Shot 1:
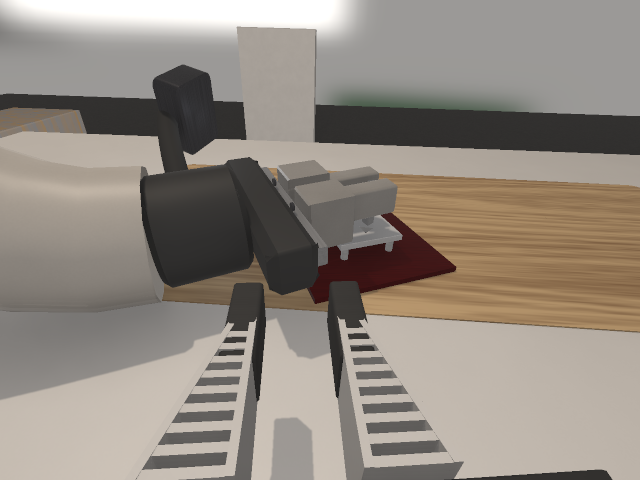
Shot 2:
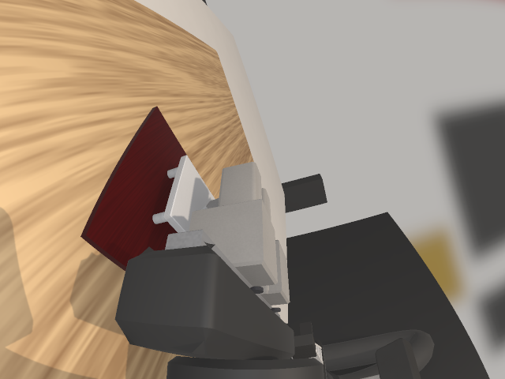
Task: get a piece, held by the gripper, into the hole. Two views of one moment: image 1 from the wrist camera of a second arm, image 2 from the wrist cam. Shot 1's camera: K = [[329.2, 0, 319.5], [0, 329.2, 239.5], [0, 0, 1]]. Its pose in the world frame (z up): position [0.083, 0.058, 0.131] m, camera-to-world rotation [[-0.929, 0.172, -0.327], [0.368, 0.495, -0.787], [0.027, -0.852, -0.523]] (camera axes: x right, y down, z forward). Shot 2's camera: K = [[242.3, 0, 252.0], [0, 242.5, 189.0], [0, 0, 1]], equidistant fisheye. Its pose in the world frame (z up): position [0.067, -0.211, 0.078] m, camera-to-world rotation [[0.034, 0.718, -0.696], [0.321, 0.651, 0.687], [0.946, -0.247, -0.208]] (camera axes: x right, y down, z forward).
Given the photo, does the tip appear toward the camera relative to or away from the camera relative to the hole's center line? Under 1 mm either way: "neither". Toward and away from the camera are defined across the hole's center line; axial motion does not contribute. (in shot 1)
Away
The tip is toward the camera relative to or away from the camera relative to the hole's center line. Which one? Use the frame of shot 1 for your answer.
Away
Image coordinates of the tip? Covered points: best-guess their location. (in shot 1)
(367, 223)
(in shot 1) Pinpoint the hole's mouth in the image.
(366, 229)
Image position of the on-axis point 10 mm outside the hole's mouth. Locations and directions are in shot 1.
(367, 216)
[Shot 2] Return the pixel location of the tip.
(209, 207)
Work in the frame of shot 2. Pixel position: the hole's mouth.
(204, 212)
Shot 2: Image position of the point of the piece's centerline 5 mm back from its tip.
(216, 204)
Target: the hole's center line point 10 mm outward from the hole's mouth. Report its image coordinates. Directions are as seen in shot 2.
(219, 208)
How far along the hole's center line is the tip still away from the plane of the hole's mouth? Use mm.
3.7 mm
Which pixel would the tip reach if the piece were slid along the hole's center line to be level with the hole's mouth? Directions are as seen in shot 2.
(203, 208)
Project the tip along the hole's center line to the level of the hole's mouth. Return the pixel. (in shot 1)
(367, 227)
